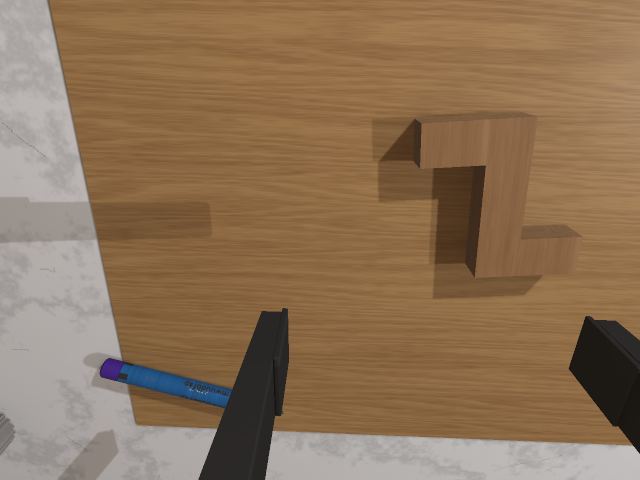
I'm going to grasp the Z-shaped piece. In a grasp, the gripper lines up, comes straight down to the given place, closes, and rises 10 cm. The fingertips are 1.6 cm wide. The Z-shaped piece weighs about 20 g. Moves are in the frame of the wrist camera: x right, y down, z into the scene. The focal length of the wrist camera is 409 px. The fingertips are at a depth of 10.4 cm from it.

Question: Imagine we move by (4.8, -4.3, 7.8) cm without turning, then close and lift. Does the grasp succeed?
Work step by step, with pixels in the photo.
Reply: Open fingertips: (408, 198) and (573, 202)
Their height above the table: 0.6 cm
Way in: clear.
The fingers overlap it by 0.9 cm from their tips.
Width at the pads: 1.9 cm
Once gripped, the pads press on it head-on.
Weight: about 20 g
Center of mass: (497, 198), 0.2 cm horizontally from the middle of where it's gripped
The pads can hold that.
Answer: Yes
